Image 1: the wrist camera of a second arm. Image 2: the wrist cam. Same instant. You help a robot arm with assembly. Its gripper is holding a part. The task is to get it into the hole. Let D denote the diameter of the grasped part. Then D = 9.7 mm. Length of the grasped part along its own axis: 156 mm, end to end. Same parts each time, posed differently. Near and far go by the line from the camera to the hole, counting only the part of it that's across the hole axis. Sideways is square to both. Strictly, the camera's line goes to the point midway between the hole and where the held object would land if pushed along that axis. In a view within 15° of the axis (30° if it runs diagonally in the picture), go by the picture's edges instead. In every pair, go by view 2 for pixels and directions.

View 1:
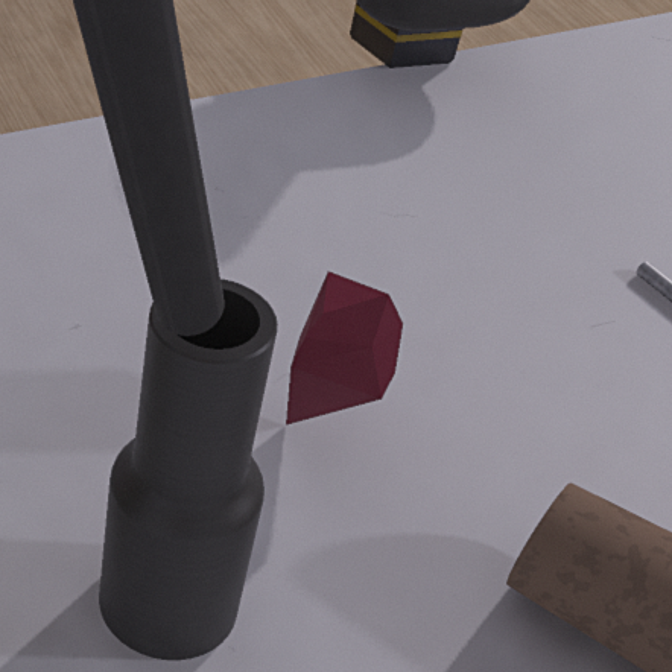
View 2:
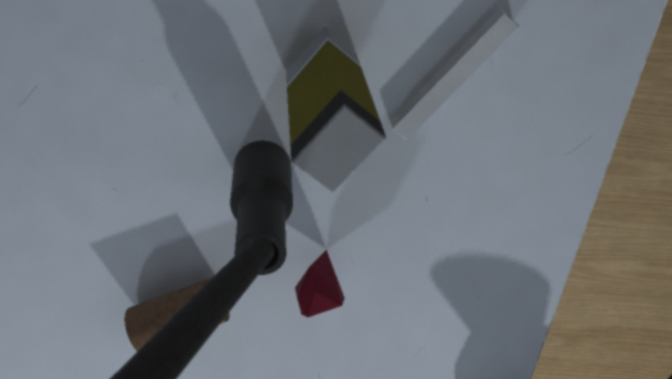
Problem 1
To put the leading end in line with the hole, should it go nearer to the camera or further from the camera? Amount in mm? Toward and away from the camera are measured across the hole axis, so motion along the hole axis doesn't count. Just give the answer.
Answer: further, 4.3 mm
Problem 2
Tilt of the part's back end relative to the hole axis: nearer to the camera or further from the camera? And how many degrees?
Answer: nearer, 19.7°
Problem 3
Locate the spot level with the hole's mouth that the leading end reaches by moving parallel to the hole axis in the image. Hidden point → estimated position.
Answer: (260, 244)
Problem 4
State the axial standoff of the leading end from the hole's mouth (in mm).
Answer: 3.8 mm

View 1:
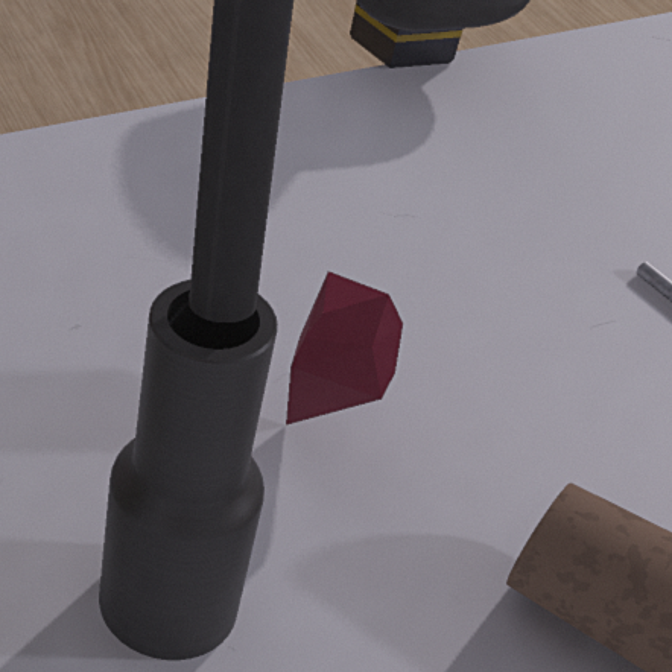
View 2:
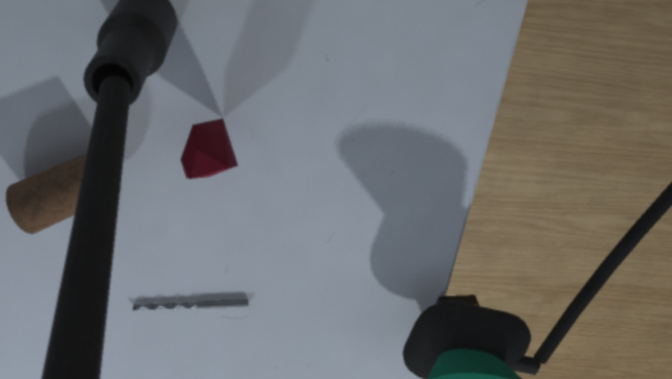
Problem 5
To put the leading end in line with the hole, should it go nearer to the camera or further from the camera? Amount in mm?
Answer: nearer, 1.1 mm
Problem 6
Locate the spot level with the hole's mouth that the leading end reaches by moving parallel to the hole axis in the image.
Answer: (116, 88)
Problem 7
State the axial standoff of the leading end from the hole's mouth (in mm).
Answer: 1.2 mm

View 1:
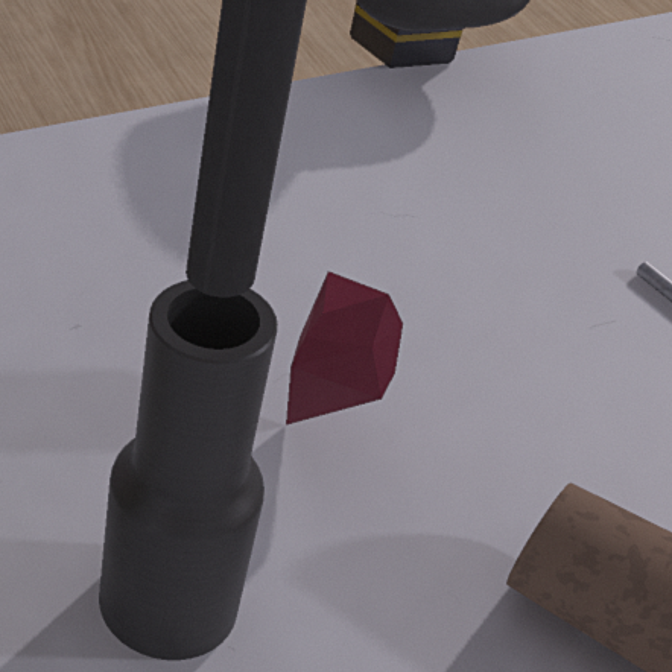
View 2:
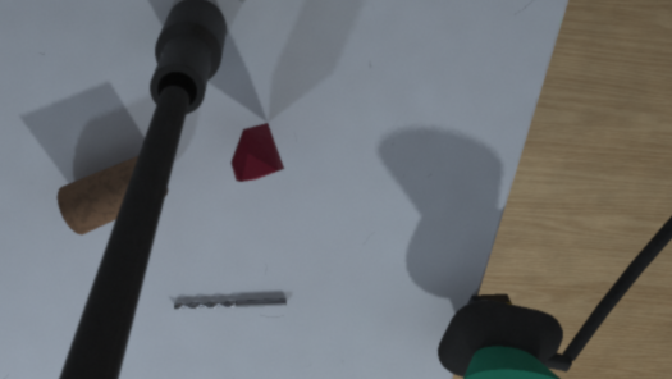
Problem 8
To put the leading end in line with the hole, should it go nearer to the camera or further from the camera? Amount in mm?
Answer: 0.0 mm
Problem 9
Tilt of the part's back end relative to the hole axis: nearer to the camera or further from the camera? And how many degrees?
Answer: 0.0°
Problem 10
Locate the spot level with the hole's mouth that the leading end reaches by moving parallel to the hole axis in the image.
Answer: (177, 90)
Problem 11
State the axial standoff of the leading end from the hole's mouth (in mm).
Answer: 8.1 mm

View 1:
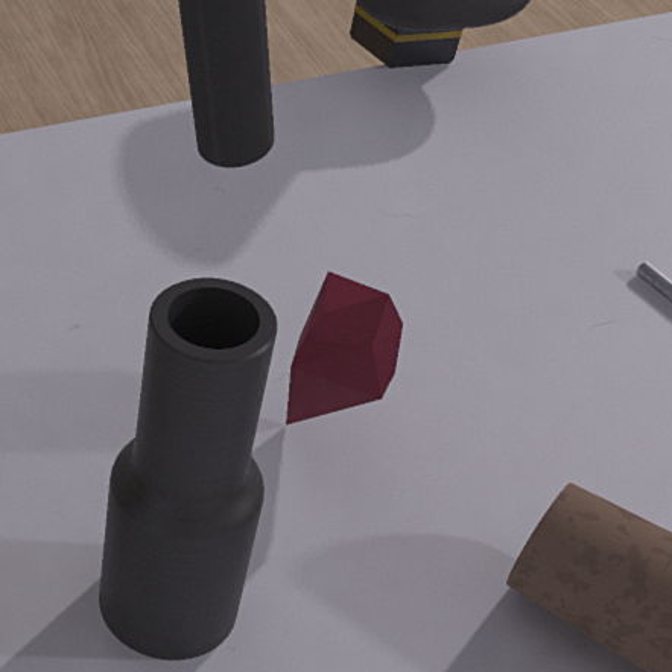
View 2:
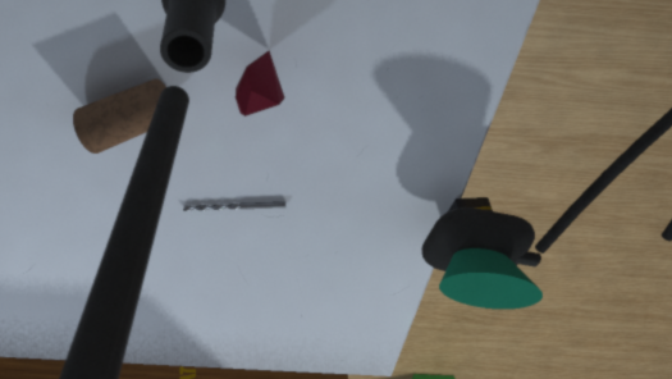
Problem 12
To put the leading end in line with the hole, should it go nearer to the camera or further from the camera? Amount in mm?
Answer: further, 1.3 mm
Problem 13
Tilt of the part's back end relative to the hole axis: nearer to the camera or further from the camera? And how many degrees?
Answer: nearer, 13.4°
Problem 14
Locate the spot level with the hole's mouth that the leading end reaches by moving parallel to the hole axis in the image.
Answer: (182, 47)
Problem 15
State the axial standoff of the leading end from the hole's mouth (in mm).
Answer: 31.0 mm

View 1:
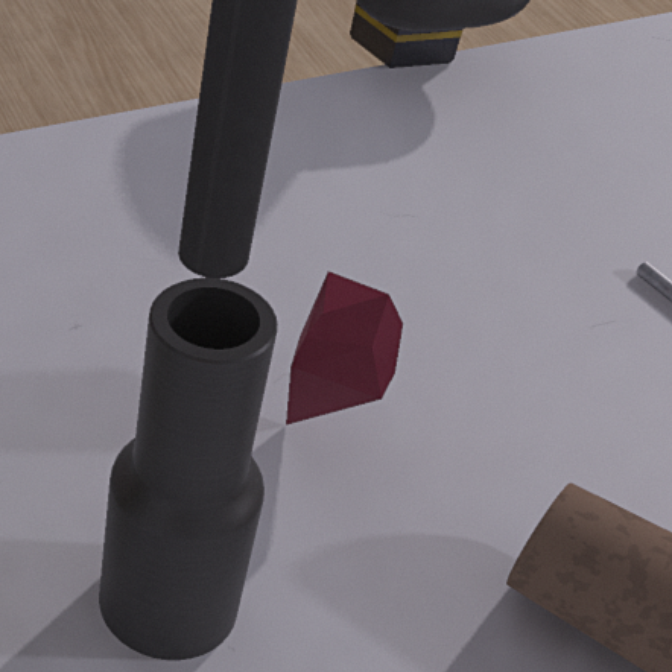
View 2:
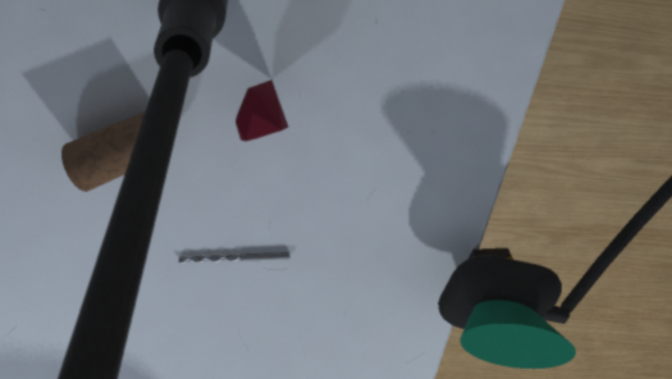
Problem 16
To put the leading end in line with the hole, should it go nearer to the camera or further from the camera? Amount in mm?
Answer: further, 1.6 mm
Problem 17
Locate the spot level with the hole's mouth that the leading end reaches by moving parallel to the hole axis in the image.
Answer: (181, 48)
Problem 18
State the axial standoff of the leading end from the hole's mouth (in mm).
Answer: 12.0 mm

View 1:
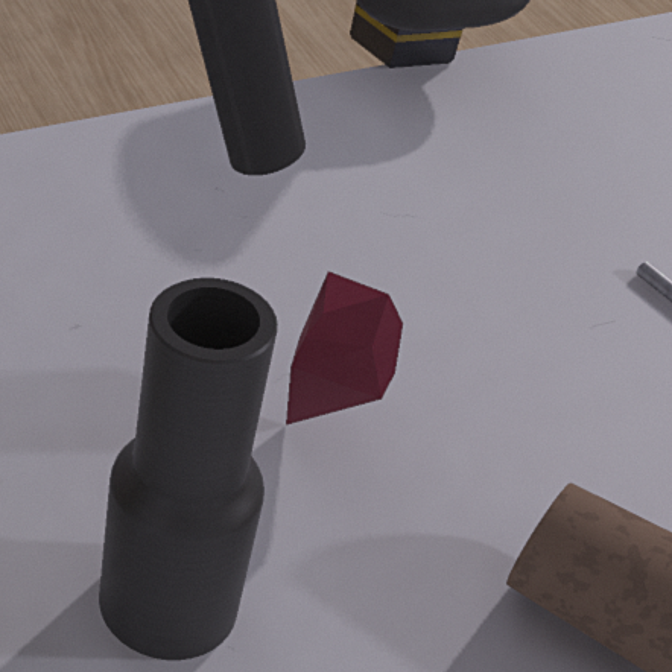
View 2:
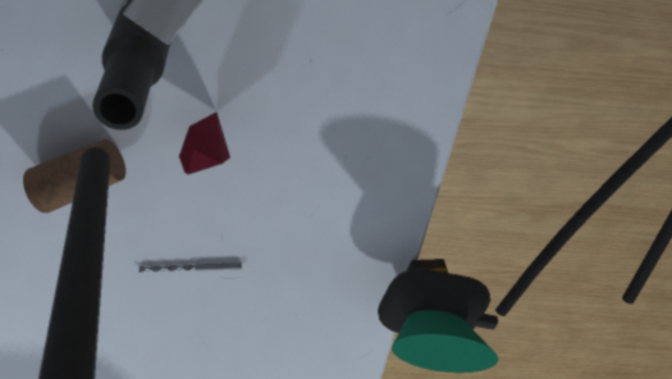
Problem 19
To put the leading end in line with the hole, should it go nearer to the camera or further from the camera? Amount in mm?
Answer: nearer, 3.2 mm
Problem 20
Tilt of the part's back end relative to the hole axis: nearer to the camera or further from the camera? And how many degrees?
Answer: nearer, 19.2°
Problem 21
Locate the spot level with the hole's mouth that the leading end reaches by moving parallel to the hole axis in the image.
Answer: (111, 114)
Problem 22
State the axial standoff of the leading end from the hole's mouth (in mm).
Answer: 29.5 mm
